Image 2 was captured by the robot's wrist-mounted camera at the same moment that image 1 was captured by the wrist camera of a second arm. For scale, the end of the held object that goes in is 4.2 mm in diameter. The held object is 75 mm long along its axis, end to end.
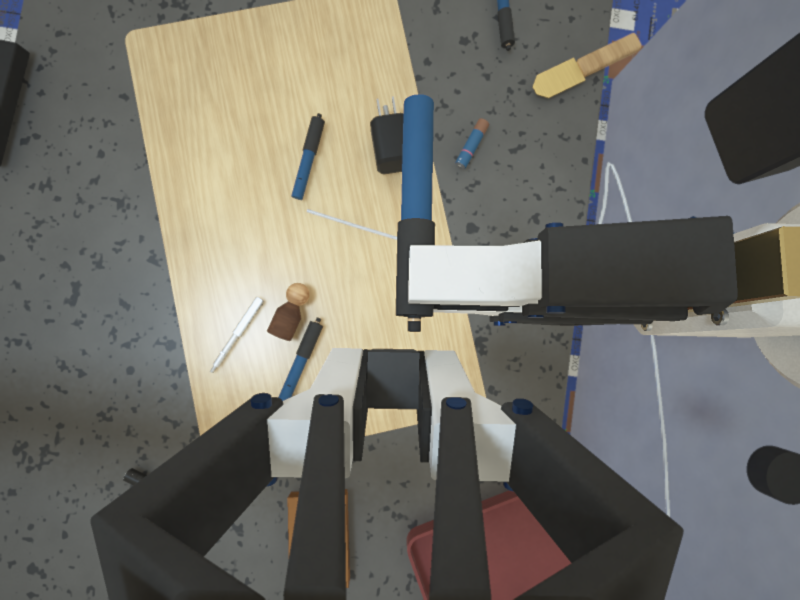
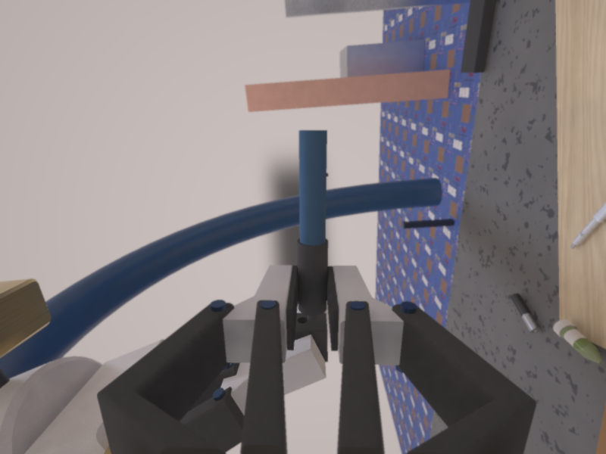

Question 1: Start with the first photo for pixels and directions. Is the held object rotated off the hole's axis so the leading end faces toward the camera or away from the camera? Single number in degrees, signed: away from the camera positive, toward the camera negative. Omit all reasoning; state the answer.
-1
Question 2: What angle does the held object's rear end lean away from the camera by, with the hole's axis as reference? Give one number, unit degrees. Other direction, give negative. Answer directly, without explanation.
1
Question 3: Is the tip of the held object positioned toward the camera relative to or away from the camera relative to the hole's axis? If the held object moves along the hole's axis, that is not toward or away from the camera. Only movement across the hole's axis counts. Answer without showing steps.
Away
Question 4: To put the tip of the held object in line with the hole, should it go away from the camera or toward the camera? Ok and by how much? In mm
Toward, 4.6 mm
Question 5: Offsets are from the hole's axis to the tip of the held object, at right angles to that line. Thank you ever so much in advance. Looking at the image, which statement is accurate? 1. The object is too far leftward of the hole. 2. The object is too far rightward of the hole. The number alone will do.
2
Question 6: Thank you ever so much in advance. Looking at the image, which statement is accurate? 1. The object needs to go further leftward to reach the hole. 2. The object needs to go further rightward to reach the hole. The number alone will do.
1
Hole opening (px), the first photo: (391, 349)
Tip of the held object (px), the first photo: (414, 331)
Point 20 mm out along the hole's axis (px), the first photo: (393, 282)
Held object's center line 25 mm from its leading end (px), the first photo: (415, 252)
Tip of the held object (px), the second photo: (312, 317)
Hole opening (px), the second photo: (302, 320)
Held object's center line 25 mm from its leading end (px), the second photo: (312, 262)
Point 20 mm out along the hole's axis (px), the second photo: (301, 279)
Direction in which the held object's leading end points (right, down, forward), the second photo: [0.01, 0.95, 0.30]
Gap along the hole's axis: 5.5 mm
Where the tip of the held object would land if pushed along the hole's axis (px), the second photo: (312, 329)
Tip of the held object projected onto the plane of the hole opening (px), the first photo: (413, 349)
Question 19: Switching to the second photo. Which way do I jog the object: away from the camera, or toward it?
away
